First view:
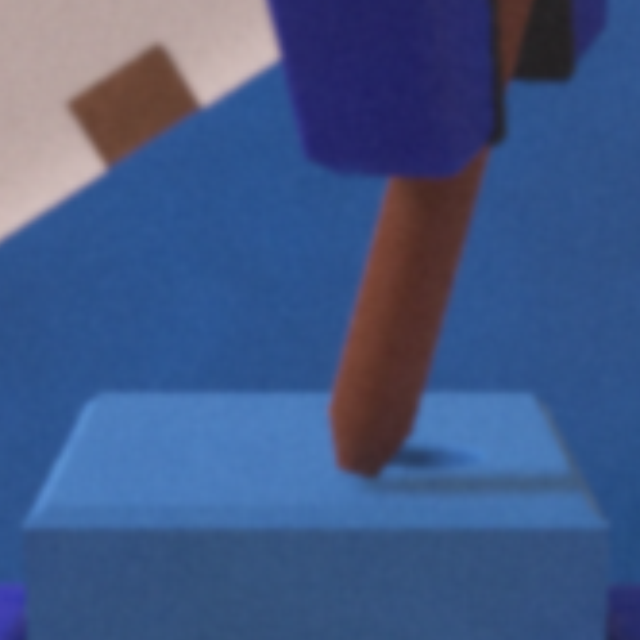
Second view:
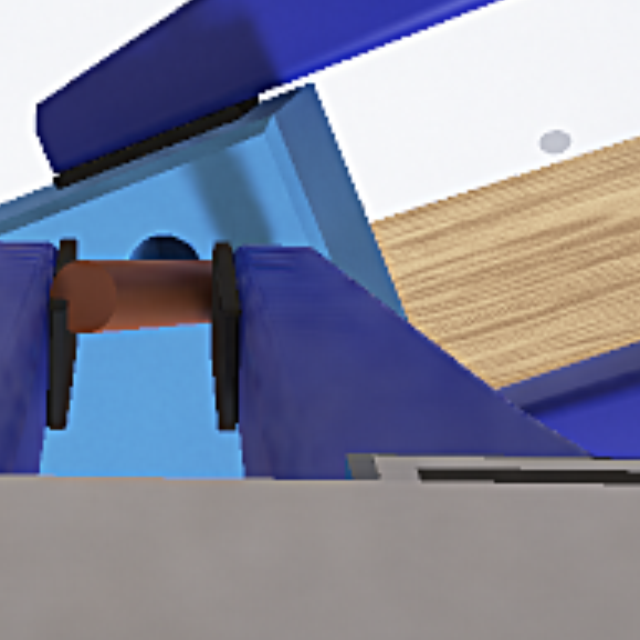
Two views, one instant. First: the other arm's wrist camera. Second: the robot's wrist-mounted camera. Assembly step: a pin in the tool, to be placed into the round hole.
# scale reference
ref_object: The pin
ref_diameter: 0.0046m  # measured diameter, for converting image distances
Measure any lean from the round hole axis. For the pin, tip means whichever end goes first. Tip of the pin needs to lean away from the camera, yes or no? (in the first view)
Yes
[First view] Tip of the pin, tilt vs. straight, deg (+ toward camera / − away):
3°
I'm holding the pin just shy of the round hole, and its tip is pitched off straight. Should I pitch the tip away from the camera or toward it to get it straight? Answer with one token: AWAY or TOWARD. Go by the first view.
AWAY
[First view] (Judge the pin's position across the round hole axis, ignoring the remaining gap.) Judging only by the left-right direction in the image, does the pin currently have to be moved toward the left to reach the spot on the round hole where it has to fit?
No
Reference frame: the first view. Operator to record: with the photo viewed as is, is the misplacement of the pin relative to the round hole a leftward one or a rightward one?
Leftward
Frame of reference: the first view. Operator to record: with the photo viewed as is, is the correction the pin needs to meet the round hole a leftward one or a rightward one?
Rightward
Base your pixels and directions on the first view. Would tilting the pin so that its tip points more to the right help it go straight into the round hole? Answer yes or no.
yes
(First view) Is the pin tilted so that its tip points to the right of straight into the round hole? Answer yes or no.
no
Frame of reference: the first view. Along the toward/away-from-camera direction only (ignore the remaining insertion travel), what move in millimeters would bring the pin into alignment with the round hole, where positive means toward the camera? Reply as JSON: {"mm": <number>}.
{"mm": -8.0}
